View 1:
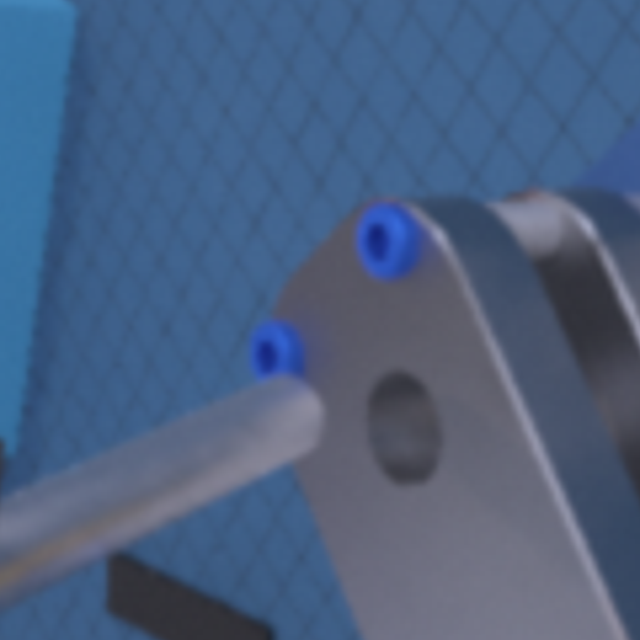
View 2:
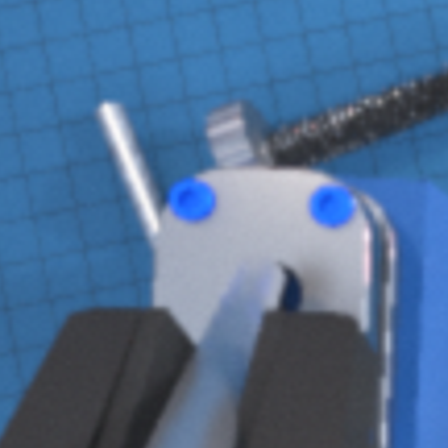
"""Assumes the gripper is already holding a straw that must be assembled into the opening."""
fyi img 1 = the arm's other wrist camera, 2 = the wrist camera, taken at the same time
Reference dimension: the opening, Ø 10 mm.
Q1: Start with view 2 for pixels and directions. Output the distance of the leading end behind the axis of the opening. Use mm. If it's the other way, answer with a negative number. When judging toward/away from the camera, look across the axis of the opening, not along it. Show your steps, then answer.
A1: View 2: leading end at (258, 278), opening at (268, 294)
View 1: leading end at (289, 414), opening at (403, 429)
Let g be the gap along the axis, d the offset away from view 2's camera, and s the offset downward in view 2
s ≈ -2.2 mm
In view 2 it looks 1.5 mm out along the axis: 0.31 g + 0.95 d + 0.02 s = 1.5
In view 1 it looks 8.5 mm out along the axis: 0.79 g + 0.58 d - 0.18 s = 8.5
Solving: g = 11.9 mm, d = -2.3 mm
Final answer: -2.3

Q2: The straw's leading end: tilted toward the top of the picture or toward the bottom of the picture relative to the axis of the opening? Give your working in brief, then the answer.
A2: Leading end at (258, 278)
50 mm back along its center line: (200, 425)
If it were straight, that would be at (59, 257)
The difference has a component of 159.2 px toward the bottom of the picture
At about 11.51 px/mm, that's 159.2 / 11.51 = 13.8 mm
Its rear end leans asin(13.8 / 50) = 16° that way, so its leading end points toward the top of the picture
Final answer: Up

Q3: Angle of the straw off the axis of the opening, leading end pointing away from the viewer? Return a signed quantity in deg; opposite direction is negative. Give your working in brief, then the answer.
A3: Leading end at (258, 278)
50 mm back along its center line: (200, 425)
If it were straight, that would be at (59, 257)
The difference has a component of 138.6 px toward the viewer
At about 11.7 px/mm, that's 138.6 / 11.7 = 11.8 mm
Its rear end leans asin(11.8 / 50) = 14° that way, so its leading end points away from the viewer
Final answer: 14

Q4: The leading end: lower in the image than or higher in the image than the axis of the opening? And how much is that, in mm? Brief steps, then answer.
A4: Leading end at (258, 278), opening at (268, 294)
Gap along the axis ≈ 12.0 mm
Pushed straight in, it lands at (286, 281)
Its miss has a component of 15.0 px toward the top of the picture
Scale that way ≈ 6.87 px/mm
Offset = 15.0 / 6.87 = 2.2 mm
Final answer: 2.2 mm higher
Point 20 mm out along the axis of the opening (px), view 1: (196, 466)
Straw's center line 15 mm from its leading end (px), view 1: (169, 473)
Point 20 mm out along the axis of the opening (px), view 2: (216, 291)
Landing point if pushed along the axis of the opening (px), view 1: (408, 395)
